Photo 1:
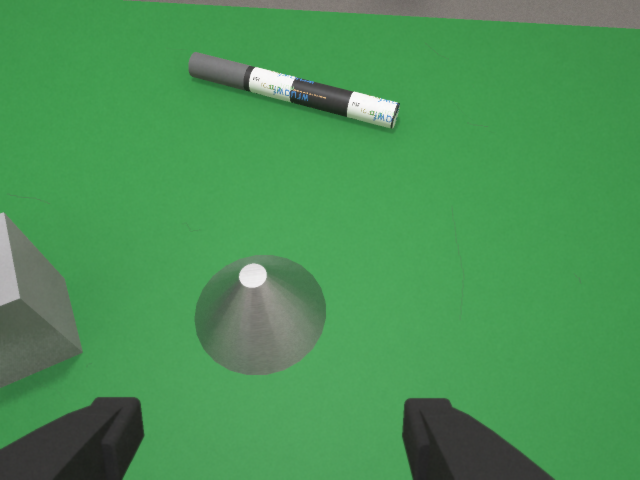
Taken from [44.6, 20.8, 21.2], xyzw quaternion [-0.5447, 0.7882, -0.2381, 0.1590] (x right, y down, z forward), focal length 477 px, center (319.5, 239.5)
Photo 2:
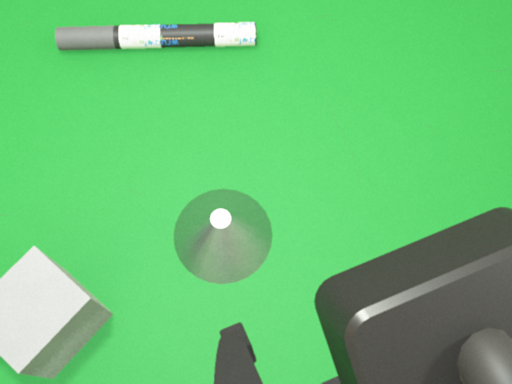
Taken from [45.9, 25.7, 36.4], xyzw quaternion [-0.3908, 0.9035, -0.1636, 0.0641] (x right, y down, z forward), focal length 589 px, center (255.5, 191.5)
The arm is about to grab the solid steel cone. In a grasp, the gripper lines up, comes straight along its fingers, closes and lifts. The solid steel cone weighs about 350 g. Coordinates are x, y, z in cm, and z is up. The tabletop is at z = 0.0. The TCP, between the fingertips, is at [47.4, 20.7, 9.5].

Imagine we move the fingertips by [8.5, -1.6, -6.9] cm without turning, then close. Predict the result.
It slips out of the fingers as they lift.

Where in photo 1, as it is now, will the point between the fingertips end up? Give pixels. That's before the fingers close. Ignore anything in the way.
[260, 257]

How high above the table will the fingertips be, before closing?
2.7 cm
